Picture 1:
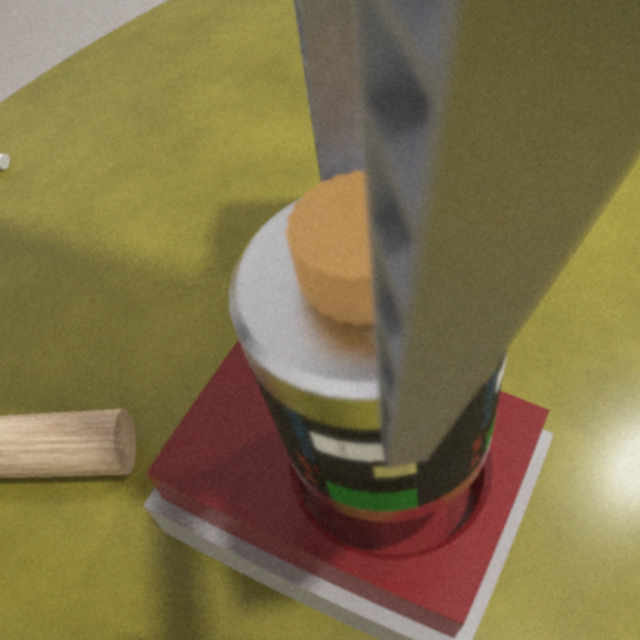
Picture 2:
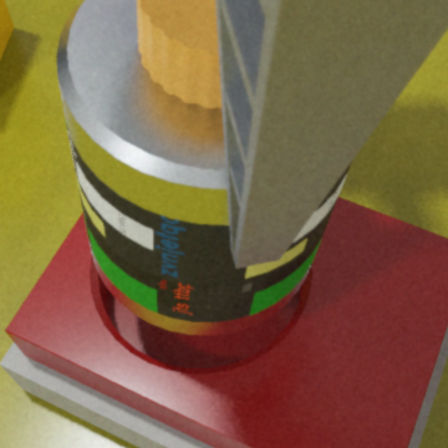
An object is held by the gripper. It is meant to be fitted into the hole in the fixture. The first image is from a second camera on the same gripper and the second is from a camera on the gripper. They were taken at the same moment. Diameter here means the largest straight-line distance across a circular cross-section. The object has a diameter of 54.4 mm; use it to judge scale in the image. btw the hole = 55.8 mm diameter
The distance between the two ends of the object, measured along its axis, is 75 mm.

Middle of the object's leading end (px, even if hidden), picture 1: (389, 428)
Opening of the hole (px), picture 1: (391, 461)
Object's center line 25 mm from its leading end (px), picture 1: (383, 378)
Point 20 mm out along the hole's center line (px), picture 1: (394, 428)
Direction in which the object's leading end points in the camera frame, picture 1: [0.07, 0.49, 0.87]
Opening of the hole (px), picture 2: (201, 264)
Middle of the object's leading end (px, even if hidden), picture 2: (202, 233)
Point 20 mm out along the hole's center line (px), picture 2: (197, 228)
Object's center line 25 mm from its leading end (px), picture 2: (208, 175)
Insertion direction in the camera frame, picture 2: [0.01, 0.50, 0.86]
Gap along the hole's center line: 18.9 mm
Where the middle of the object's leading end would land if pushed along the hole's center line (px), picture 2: (205, 266)
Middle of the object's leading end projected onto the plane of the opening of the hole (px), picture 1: (387, 460)
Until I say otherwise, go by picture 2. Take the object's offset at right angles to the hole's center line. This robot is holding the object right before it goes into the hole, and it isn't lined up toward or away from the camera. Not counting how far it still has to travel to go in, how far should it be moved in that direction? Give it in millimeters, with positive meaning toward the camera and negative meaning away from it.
-0.7 mm
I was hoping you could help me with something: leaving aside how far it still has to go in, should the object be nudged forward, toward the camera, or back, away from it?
back
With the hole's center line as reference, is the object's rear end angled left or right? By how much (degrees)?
5.0 degrees right
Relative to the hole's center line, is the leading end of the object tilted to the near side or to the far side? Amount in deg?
0.8 degrees to the near side
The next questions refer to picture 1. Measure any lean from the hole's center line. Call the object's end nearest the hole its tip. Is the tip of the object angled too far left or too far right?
Too far right
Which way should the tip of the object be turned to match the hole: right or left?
Left
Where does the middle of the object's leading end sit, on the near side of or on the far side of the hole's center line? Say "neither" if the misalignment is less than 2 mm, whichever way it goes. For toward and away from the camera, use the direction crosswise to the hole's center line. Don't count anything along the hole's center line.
neither
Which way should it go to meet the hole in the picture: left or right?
Right
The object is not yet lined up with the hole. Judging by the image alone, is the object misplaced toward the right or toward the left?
Toward the left
